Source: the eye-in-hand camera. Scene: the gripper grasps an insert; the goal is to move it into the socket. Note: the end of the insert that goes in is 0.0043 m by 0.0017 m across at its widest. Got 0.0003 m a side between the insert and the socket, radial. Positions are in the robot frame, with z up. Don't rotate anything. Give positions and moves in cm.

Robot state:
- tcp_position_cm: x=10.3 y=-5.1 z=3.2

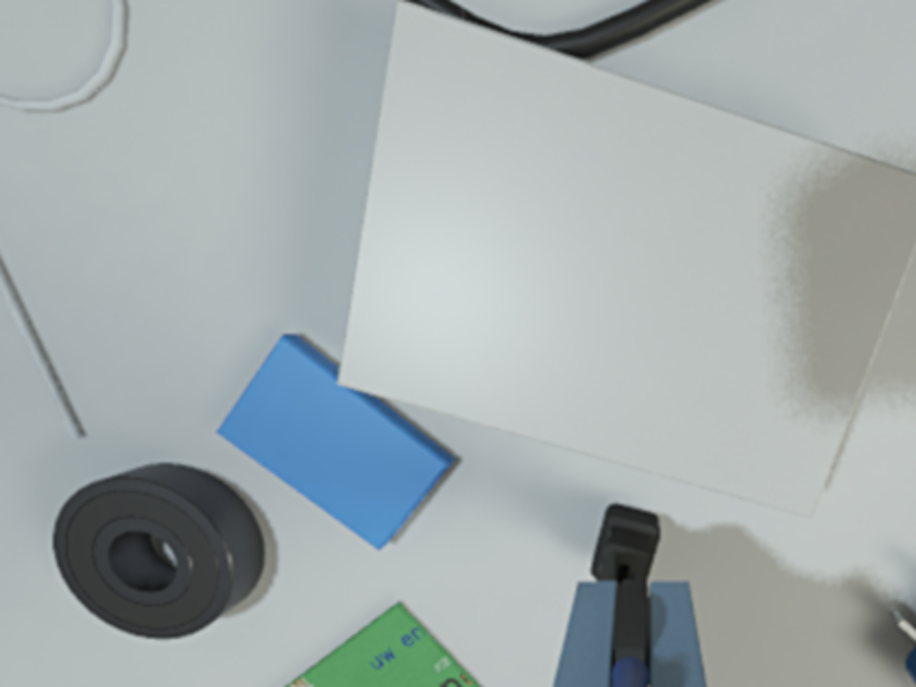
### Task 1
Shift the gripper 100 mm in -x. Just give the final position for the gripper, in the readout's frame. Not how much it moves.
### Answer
x=0.3 y=-5.1 z=3.2
